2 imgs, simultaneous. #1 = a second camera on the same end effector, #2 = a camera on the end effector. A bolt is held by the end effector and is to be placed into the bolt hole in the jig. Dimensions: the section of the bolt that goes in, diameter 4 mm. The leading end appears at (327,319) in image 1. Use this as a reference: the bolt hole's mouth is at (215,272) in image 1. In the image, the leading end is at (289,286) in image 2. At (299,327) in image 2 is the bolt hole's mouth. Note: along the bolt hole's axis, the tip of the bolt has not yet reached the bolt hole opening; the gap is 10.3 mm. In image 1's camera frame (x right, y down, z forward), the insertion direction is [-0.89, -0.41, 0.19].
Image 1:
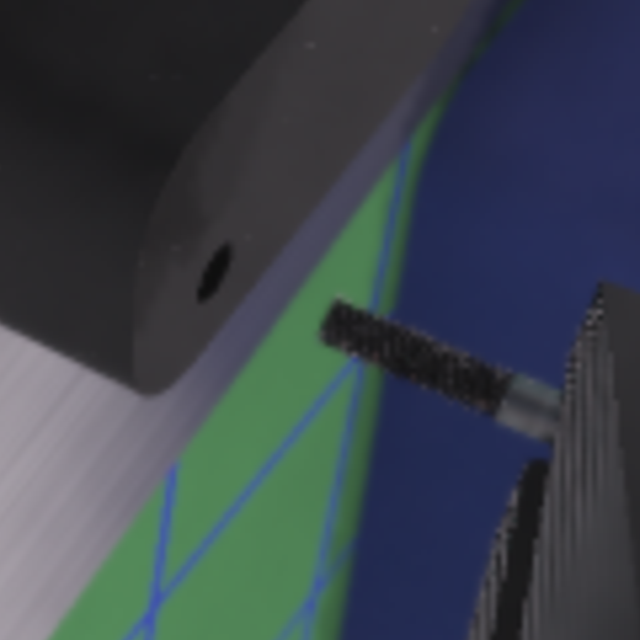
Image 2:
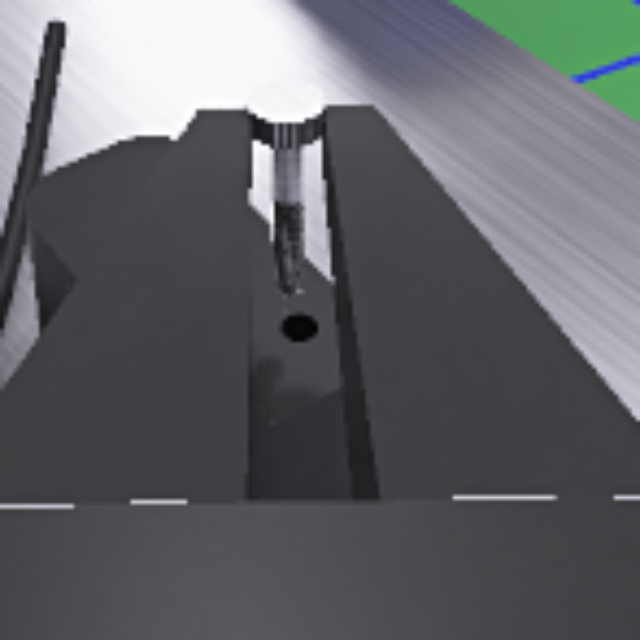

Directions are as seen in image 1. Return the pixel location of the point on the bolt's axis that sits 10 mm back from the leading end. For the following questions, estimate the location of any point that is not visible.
(450,372)

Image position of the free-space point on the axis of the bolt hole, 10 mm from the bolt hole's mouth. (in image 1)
(330,328)

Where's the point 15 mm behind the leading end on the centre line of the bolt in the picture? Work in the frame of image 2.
(287,192)

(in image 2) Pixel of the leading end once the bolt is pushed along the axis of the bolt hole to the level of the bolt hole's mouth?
(288,342)

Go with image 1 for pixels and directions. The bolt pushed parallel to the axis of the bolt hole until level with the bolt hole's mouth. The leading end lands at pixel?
(207,261)

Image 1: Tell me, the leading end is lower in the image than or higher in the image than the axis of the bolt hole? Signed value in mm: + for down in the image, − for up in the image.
-0.5

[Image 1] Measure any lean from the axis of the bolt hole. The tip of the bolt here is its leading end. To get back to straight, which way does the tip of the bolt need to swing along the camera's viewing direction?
Away from the camera

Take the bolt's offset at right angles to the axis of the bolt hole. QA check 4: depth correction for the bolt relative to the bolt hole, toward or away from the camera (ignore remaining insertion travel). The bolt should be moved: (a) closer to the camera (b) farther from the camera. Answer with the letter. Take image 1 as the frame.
b

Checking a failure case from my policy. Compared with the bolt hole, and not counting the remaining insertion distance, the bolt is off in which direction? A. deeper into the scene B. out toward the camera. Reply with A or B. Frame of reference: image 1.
B

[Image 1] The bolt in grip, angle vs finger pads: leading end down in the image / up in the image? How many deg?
1 deg down

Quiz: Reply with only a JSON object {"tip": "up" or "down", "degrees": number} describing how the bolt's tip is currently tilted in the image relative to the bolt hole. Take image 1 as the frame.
{"tip": "down", "degrees": 3}
